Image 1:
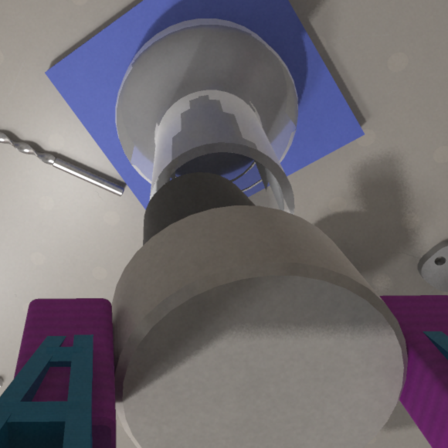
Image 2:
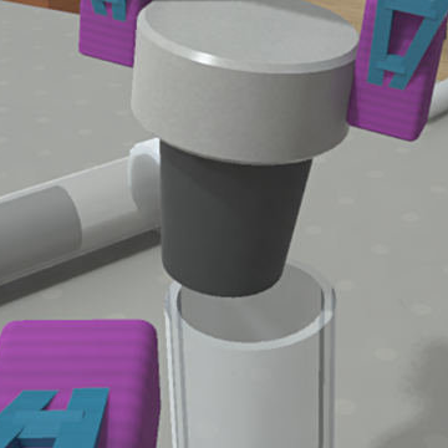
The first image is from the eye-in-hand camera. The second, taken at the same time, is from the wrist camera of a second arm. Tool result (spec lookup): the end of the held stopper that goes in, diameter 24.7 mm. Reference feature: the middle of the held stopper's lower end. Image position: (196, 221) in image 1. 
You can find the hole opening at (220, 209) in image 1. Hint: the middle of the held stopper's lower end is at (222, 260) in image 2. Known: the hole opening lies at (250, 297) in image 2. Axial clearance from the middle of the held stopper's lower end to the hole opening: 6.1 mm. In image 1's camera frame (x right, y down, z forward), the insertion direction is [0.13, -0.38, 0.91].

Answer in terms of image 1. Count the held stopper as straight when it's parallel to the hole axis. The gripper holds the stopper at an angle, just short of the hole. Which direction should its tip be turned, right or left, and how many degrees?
Right, 8 degrees
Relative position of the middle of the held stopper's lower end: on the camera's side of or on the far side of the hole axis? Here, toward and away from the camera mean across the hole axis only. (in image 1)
camera's side
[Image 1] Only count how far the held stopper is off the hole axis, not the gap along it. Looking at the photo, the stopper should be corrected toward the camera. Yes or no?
No
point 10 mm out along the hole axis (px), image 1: (224, 233)
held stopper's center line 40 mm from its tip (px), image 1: (254, 374)
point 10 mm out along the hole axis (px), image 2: (249, 246)
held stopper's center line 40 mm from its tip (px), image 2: (249, 41)
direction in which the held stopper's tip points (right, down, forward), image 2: [-0.11, 0.92, 0.39]
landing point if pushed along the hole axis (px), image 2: (223, 291)
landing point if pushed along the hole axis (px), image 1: (195, 207)
